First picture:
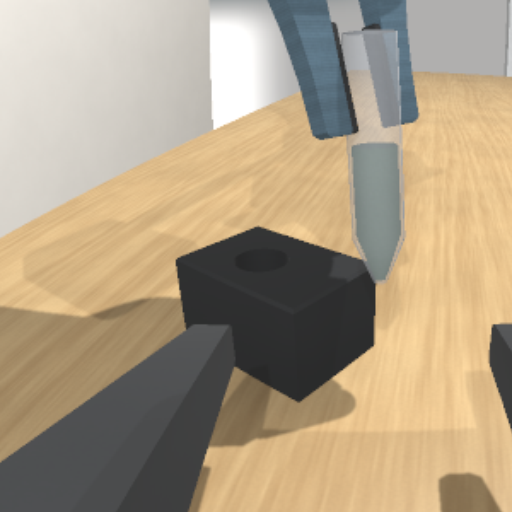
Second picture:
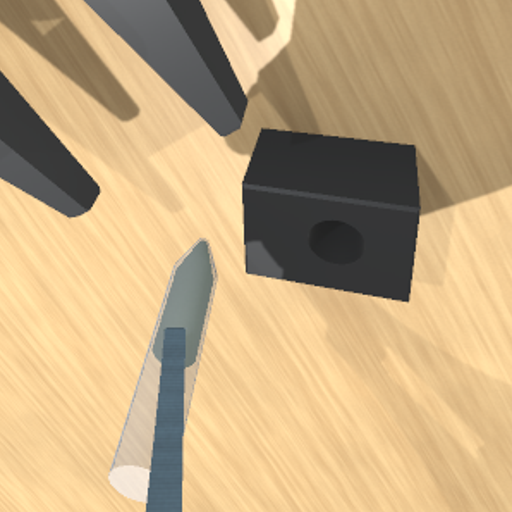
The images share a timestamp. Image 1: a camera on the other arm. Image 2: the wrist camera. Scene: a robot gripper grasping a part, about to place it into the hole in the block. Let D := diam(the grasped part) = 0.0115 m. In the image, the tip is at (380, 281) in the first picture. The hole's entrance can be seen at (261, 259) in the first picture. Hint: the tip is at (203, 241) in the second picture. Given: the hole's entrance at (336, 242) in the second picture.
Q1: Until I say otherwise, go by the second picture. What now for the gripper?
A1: Swing the part's back end 6° left, pivoting on its tip. Move the part 33.2 mm right and 10.6 mm towards the camera. Then slide it straight in.
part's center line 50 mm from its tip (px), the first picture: (370, 52)
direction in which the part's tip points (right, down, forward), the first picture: [0.05, 0.97, 0.25]
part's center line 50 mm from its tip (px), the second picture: (147, 456)
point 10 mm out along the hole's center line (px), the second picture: (332, 274)
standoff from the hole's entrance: 3.1 mm
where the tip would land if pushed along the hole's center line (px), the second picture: (207, 232)
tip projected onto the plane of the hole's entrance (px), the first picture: (380, 293)
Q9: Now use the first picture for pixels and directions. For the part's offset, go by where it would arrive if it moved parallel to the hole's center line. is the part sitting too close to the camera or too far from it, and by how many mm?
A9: too close to the camera, 19.9 mm
